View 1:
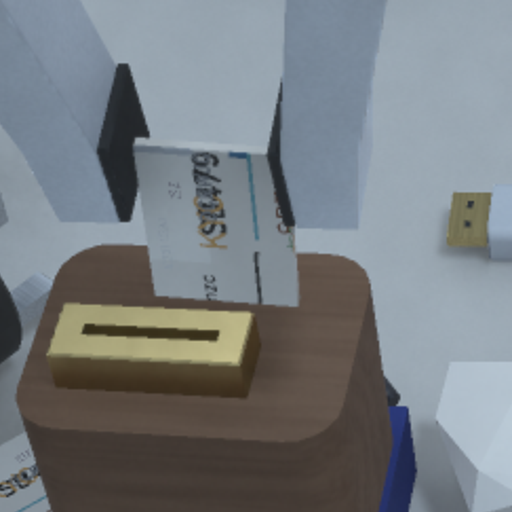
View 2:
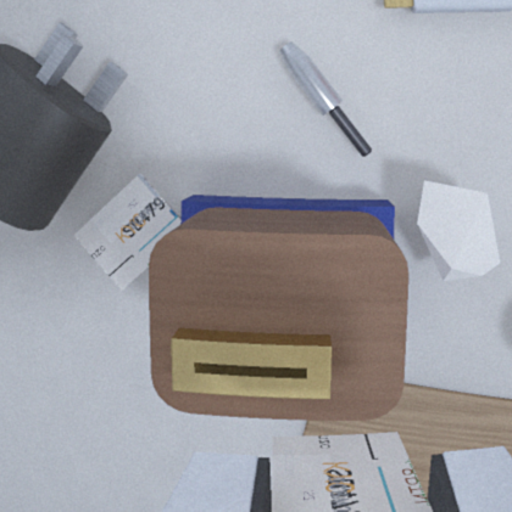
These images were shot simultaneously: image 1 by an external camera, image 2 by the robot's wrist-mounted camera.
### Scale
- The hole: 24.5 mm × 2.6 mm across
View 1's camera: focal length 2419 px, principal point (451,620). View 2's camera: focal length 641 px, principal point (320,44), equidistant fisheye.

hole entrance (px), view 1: (150,332)
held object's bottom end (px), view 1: (227,297)
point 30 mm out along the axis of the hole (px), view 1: (118,203)
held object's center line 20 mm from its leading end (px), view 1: (216,205)
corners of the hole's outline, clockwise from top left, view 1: (84,323), (220,330), (217,341), (80,334)
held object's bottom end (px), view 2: (335,439)
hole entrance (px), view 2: (250,371)
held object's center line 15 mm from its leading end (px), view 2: (342,475)
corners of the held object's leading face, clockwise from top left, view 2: (272,435), (397,431), (396,440), (272,445)
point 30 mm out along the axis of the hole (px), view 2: (232,431)
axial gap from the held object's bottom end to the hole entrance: 1.71 cm
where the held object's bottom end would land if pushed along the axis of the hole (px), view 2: (333,404)
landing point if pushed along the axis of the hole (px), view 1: (242,369)
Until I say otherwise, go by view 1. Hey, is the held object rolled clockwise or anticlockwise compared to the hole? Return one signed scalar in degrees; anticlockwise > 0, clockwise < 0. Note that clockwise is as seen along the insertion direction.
1
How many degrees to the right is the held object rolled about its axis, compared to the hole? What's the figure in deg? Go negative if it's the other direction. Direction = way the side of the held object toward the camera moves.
1
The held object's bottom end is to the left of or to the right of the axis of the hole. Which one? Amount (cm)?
1.41 cm right
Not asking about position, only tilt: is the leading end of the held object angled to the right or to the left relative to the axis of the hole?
left
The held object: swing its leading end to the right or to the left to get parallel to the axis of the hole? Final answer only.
right
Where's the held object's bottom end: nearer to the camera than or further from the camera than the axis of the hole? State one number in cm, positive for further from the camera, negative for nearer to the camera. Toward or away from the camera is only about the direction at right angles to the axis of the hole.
-1.37
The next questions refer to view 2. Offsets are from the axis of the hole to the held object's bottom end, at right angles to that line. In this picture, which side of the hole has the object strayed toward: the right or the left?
It has strayed toward the right.
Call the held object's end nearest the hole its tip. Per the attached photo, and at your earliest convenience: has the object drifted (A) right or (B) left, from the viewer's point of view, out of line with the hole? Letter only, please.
A
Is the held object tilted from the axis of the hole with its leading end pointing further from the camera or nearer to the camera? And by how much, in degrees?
2° further
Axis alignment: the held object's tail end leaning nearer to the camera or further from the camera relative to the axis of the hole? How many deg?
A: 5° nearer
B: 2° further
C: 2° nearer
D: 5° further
C
